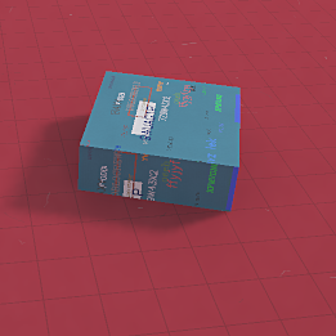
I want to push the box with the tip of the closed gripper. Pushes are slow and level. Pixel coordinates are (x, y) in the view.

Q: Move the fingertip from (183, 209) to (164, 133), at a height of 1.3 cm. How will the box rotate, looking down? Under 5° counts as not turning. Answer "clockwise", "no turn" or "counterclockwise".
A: no turn
